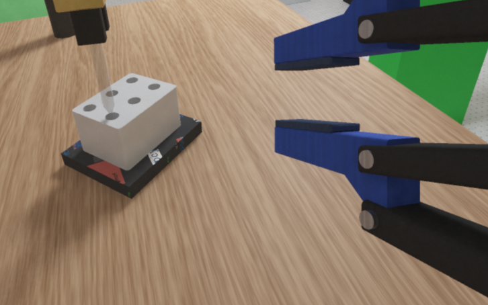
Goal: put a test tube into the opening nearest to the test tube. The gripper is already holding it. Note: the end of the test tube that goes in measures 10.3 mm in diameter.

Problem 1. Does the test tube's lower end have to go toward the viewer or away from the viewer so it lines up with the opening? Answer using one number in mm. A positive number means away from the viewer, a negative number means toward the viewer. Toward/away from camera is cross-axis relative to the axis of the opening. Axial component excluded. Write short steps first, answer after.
Lower end at (110, 113), opening at (112, 116)
Gap along the axis ≈ 2.5 mm
Pushed straight in, it lands at (111, 115)
Its miss has a component of 0.6 px away from the viewer
Scale that way ≈ 0.6 px/mm
Offset = 0.6 / 0.6 = 1.0 mm
=> -1.0
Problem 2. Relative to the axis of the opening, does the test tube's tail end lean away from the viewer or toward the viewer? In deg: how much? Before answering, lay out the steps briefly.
Lower end at (110, 113)
50 mm back along its center line: (99, 62)
If it were straight, that would be at (99, 62)
The difference has a component of 0.1 px toward the viewer
At about 0.51 px/mm, that's 0.1 / 0.51 = 0.2 mm
Its tail end leans asin(0.2 / 50) = 0° that way
=> 0°
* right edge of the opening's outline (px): (119, 114)
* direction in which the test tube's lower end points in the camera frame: [0.09, 0.84, 0.53]
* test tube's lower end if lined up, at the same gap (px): (111, 113)
